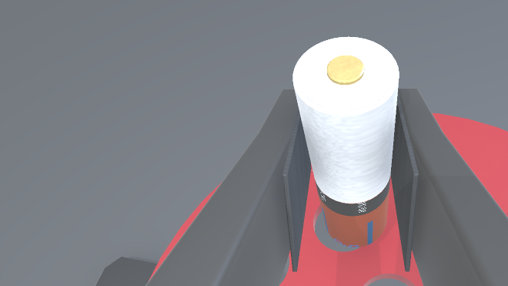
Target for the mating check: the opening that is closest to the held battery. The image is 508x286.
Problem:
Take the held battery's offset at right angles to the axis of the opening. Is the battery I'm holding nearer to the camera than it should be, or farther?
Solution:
It's nearer than it should be.
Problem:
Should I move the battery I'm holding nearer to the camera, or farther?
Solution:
I should move it farther.
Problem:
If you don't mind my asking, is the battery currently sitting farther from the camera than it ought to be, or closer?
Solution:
closer
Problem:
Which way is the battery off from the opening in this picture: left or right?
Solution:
right
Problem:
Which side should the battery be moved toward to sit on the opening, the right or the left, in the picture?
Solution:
left
